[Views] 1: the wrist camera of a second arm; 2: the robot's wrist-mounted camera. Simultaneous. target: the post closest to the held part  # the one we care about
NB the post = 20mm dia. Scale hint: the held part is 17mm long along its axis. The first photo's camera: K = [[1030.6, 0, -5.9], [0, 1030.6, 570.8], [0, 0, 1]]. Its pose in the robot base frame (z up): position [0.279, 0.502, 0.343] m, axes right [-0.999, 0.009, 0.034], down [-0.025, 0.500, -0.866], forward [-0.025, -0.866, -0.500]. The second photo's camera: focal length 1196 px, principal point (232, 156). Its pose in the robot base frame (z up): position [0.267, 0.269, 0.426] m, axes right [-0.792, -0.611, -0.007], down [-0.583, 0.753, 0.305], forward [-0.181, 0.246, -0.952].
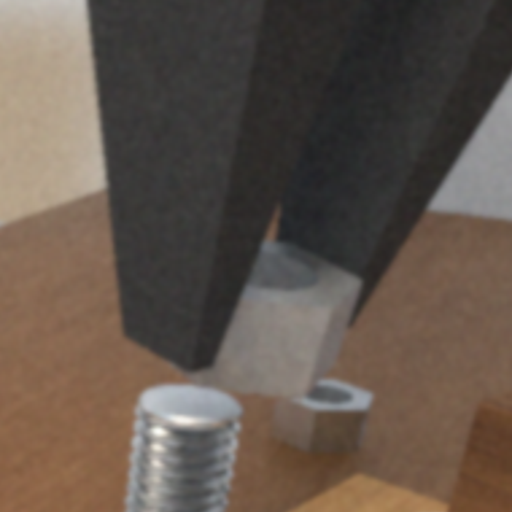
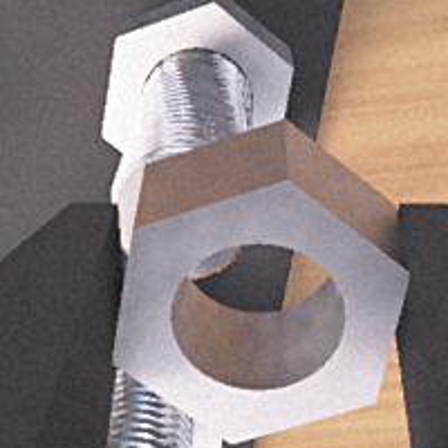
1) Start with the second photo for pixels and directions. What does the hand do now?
Swing the held part's tail end 7.9° toward the viewer, pivoting on its leading end. Shift the held part 10 mm to the left and 1 mm toward the viewer. Then guide it straight on.
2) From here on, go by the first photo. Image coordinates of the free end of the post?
(189, 401)
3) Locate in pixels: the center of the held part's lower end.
(237, 355)
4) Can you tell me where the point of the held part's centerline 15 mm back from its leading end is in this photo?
(258, 279)
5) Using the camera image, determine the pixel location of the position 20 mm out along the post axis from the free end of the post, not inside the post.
(204, 295)
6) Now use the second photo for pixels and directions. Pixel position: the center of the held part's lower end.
(258, 246)
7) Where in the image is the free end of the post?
(181, 215)
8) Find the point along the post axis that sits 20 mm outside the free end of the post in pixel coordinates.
(173, 274)
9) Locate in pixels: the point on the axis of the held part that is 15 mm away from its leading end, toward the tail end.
(258, 310)
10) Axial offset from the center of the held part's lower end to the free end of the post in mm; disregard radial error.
7 mm
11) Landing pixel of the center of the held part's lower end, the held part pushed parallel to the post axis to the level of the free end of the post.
(257, 225)
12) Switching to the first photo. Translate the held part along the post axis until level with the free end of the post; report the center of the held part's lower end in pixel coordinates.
(231, 393)
